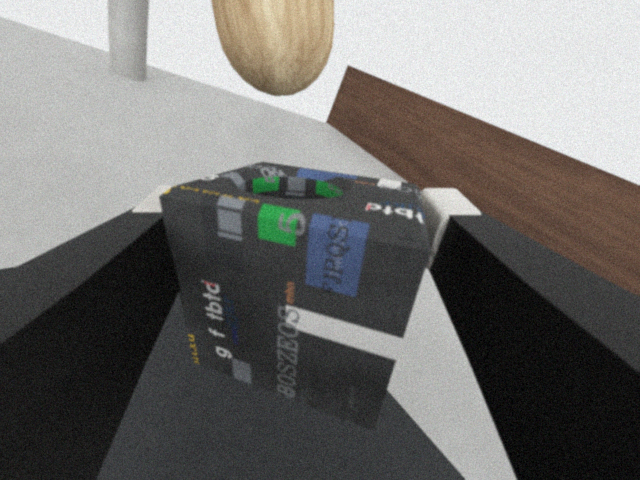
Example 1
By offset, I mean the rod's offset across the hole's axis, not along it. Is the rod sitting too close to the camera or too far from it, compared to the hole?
Too far
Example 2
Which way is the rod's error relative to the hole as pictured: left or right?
Left
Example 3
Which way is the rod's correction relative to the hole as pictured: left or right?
Right
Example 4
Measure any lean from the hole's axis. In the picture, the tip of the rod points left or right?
right
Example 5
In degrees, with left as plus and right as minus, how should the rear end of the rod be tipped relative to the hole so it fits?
-7°
